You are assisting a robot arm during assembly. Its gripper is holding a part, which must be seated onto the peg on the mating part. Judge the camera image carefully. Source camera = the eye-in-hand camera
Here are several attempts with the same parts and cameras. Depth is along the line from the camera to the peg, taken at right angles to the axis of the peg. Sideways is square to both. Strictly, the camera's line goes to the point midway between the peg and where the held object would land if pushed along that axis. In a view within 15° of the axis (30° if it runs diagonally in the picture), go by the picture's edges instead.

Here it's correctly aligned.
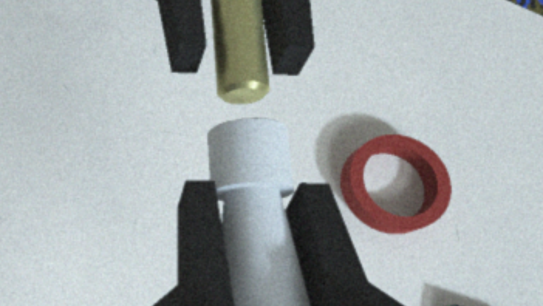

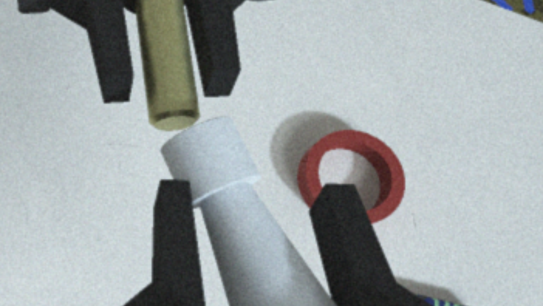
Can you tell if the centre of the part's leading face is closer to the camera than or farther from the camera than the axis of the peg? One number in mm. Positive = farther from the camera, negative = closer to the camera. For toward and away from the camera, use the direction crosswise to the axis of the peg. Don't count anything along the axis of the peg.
-0.9
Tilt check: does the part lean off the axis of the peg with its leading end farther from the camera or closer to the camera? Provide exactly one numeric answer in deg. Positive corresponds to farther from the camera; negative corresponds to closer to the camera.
-4
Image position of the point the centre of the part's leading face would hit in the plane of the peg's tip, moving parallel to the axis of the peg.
(193, 119)

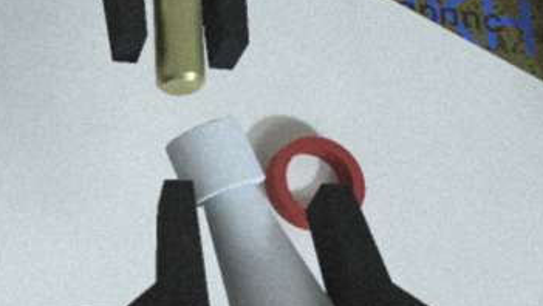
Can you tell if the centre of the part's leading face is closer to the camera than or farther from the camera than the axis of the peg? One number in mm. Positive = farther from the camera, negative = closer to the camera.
-2.5
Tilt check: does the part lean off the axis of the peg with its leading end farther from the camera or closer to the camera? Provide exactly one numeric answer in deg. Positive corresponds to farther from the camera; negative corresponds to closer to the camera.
-7
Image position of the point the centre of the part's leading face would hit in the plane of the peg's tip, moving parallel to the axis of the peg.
(197, 81)

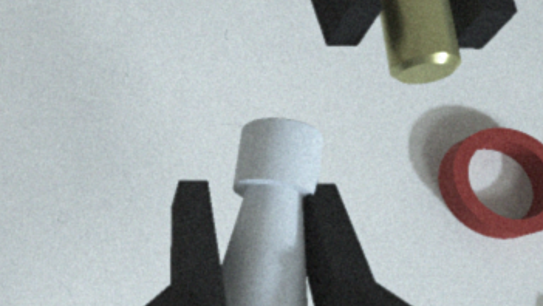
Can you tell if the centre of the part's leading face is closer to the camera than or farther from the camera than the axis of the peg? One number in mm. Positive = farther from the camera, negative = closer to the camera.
16.6
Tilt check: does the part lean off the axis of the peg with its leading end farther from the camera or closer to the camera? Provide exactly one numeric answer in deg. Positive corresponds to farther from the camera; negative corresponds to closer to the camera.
6
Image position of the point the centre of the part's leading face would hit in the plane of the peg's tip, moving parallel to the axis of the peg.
(280, 125)

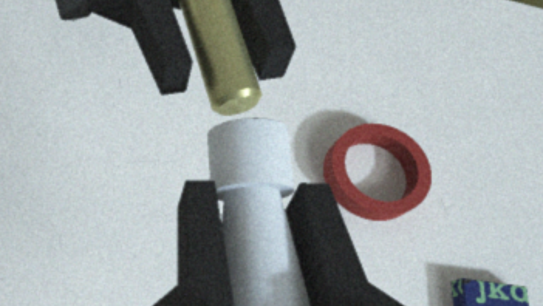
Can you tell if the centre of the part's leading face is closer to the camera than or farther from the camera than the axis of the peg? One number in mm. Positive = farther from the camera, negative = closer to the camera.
-0.4
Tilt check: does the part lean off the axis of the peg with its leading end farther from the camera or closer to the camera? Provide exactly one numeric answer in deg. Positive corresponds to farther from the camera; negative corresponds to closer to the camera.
0
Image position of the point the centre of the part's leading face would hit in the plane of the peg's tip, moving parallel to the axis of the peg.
(238, 105)

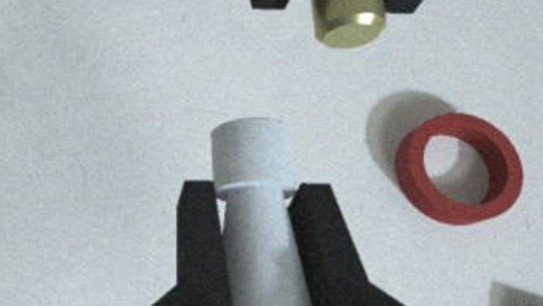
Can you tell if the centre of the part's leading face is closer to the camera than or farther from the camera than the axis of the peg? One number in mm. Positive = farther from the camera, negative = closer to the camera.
27.8
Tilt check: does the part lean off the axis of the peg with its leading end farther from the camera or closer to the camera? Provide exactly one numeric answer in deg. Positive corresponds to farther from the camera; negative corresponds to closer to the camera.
2
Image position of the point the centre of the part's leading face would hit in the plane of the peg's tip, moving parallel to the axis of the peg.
(248, 111)

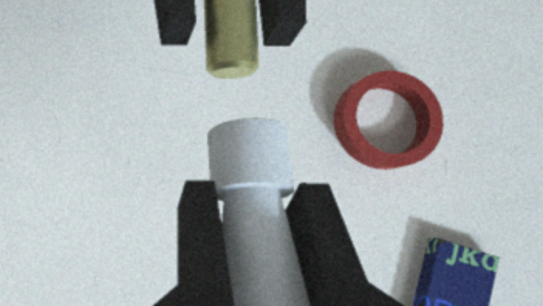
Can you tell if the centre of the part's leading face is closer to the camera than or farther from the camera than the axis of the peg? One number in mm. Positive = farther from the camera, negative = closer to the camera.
1.4
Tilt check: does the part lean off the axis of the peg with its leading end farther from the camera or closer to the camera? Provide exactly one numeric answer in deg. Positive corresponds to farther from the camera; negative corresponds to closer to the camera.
9
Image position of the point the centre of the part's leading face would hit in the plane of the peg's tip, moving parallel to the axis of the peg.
(243, 74)

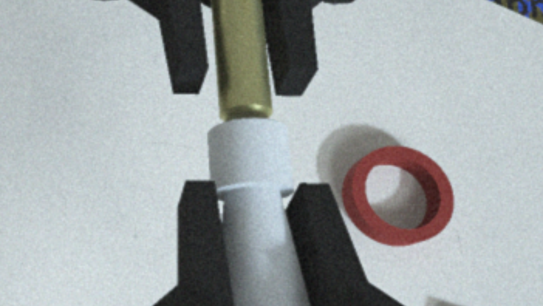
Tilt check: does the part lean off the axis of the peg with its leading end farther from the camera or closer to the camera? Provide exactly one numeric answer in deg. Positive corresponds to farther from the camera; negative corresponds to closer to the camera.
0
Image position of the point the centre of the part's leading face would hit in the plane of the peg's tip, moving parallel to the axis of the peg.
(245, 119)
